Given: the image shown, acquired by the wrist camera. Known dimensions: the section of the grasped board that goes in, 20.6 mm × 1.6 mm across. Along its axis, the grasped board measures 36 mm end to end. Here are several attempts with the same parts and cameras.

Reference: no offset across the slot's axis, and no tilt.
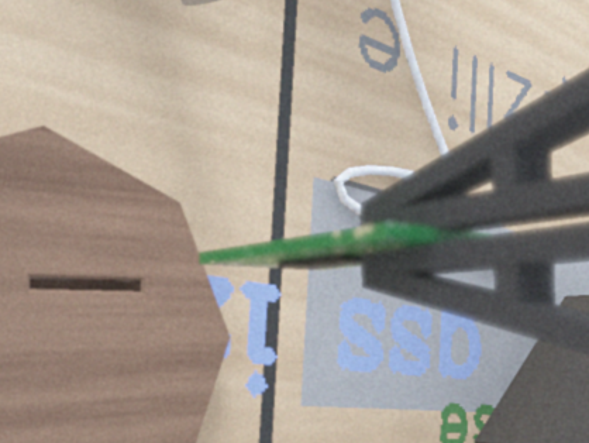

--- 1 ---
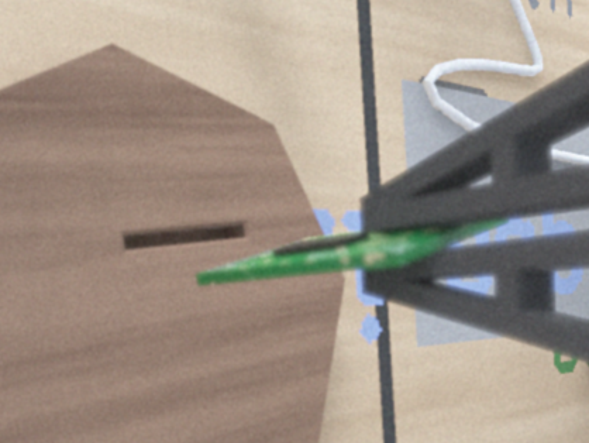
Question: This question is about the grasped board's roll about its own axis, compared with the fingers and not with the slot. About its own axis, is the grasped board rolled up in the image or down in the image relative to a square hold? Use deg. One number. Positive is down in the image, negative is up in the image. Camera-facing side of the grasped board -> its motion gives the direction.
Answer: 17
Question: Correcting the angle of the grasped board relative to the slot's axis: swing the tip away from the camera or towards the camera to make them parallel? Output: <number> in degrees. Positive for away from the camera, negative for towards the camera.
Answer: 2
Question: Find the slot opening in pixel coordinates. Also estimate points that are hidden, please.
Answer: (189, 236)
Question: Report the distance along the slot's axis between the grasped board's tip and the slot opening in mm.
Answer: 15.9 mm

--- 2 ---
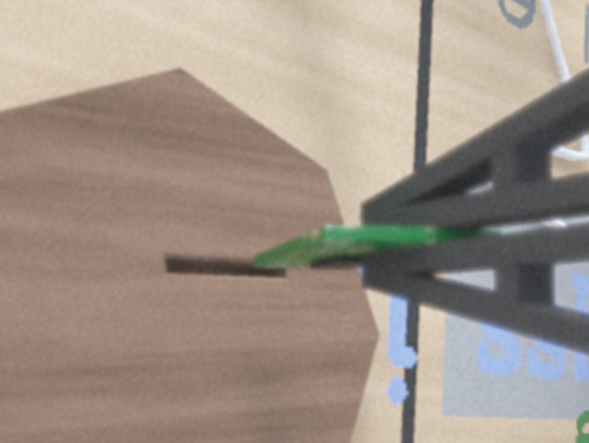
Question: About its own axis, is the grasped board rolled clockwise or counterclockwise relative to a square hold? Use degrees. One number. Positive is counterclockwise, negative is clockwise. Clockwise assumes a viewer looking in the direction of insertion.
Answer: 0
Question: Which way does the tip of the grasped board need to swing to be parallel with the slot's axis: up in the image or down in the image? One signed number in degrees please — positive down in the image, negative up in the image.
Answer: -3
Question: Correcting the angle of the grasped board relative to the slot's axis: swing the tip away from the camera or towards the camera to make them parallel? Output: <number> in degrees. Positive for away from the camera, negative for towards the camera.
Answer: -25
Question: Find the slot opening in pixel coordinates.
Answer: (231, 268)
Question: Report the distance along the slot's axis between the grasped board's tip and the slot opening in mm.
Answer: 11.0 mm

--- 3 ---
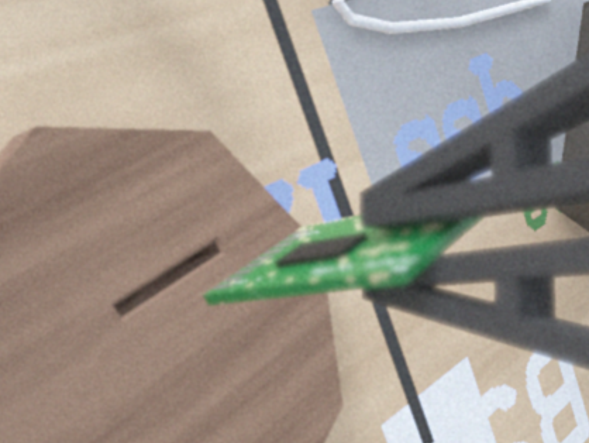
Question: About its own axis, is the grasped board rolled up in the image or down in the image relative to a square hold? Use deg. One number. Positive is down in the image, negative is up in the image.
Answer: 30
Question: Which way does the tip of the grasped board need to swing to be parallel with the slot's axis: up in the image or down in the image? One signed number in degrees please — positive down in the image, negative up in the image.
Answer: 0
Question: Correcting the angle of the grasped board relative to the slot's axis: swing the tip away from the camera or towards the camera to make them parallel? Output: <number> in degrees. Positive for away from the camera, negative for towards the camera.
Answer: 0
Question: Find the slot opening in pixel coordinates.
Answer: (172, 277)
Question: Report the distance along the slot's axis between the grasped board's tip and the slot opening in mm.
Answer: 21.4 mm

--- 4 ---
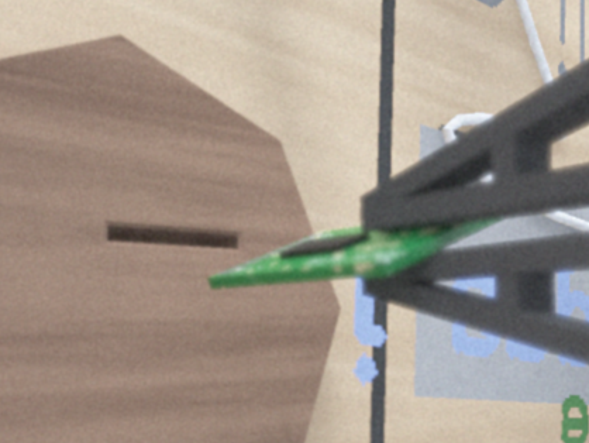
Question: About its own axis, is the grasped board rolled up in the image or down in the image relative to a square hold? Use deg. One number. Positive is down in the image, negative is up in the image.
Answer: 21
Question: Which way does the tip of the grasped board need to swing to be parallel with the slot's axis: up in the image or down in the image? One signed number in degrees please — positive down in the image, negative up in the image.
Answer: 2
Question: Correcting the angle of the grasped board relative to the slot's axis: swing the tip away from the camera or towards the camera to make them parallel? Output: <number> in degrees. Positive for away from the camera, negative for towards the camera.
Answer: -2
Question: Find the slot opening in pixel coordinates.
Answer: (178, 237)
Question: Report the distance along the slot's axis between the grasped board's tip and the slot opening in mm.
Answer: 12.2 mm

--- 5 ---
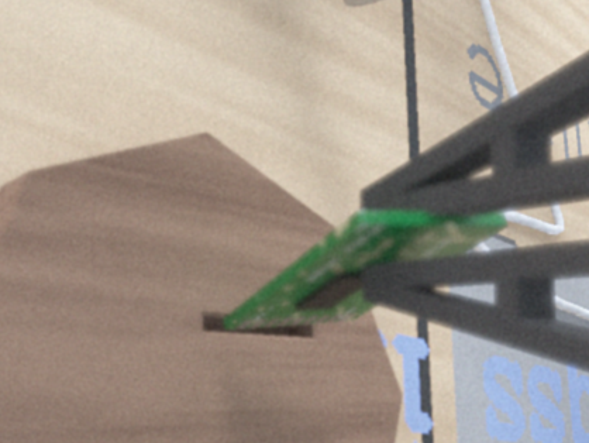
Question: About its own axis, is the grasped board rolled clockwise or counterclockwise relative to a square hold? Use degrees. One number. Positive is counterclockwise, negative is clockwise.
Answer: 3
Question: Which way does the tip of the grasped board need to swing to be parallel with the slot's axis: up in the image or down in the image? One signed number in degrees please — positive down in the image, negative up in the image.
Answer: -11
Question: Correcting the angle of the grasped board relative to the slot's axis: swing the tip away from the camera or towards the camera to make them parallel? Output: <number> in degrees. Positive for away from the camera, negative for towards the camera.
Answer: -14
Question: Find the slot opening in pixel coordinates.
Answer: (263, 327)
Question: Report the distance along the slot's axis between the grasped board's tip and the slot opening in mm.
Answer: 5.7 mm

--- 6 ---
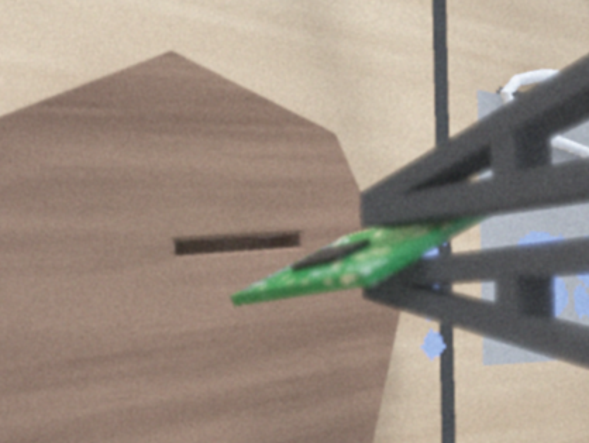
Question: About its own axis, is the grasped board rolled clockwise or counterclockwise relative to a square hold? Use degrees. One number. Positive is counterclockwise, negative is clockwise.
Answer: 26
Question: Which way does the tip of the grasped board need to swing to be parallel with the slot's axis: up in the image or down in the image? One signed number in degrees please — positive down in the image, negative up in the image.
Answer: -3
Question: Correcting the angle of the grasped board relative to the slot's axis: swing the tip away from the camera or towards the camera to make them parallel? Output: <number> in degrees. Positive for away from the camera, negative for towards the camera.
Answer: -5
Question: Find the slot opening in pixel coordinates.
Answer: (242, 244)
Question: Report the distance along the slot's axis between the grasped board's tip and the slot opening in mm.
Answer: 10.0 mm

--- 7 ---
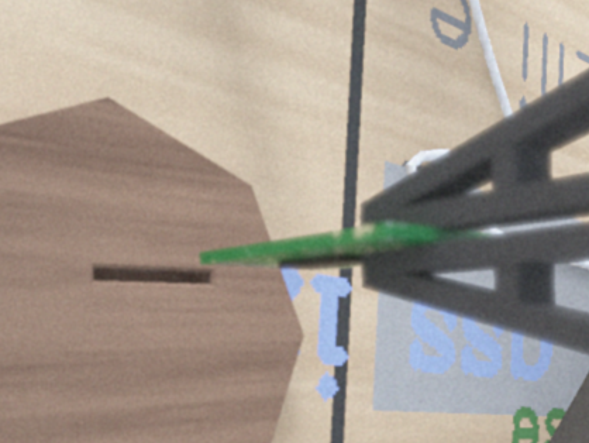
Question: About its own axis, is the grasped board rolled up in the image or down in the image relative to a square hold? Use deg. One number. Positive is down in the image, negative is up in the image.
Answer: 0
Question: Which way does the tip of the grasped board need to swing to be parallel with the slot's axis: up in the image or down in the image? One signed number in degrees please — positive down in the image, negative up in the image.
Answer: 0
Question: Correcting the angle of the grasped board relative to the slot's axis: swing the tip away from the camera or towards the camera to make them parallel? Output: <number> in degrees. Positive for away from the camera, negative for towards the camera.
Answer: 0
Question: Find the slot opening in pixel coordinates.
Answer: (156, 276)
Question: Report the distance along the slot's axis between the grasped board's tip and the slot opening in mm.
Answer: 29.6 mm
